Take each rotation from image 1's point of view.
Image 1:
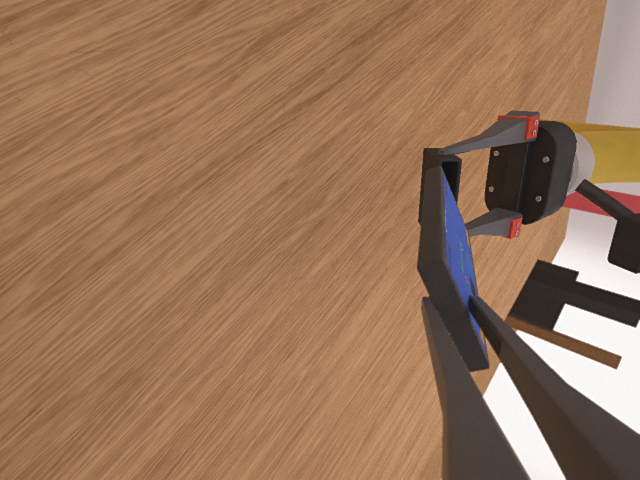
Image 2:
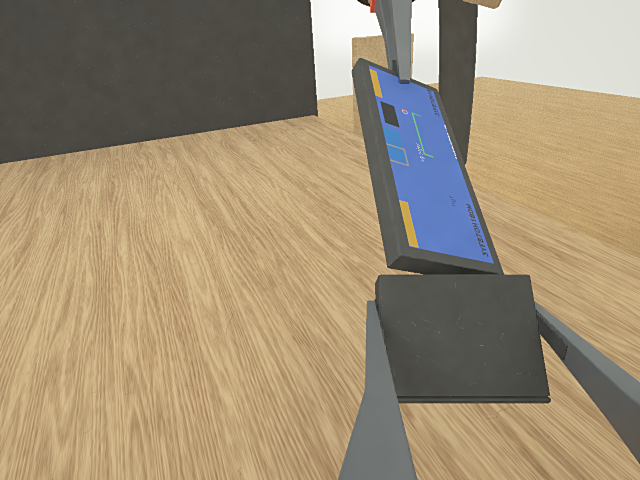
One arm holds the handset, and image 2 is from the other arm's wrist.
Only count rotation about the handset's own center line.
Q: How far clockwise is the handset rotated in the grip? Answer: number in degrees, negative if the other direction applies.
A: -27
